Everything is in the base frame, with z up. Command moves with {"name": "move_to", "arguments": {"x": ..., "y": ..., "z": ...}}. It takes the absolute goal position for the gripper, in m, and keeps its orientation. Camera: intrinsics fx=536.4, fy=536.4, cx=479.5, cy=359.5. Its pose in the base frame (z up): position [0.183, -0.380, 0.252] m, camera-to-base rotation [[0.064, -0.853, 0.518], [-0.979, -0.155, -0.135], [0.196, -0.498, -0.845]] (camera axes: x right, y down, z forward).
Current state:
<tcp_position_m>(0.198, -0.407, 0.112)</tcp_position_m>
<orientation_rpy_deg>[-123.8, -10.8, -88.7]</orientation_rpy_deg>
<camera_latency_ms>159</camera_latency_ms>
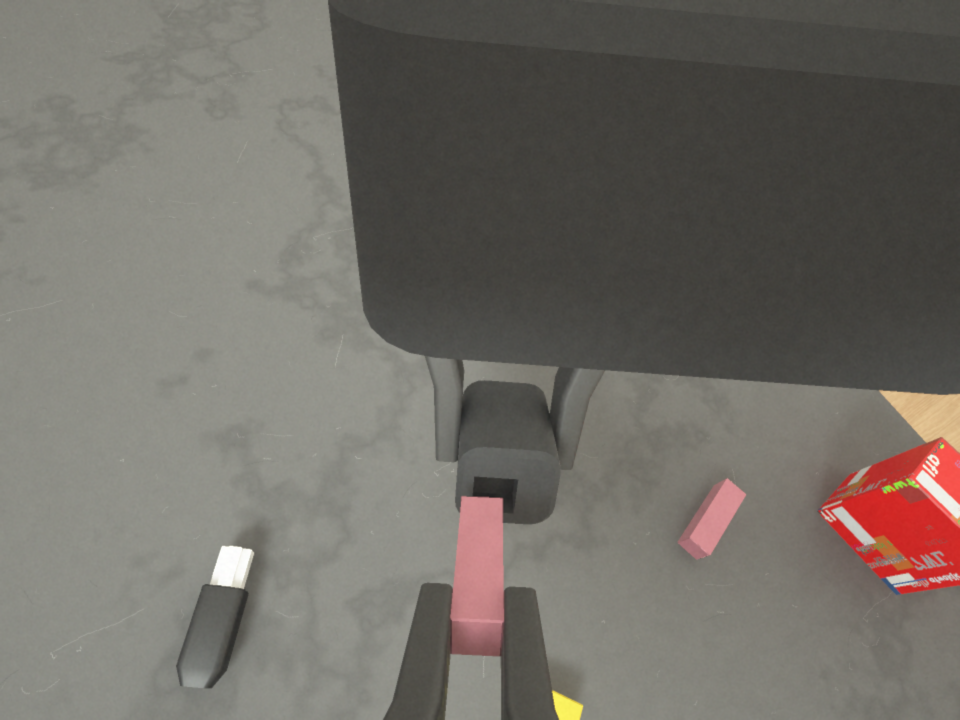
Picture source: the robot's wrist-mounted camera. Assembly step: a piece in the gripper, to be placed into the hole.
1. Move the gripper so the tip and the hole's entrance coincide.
{"name": "move_to", "arguments": {"x": 0.205, "y": -0.411, "z": 0.108}}
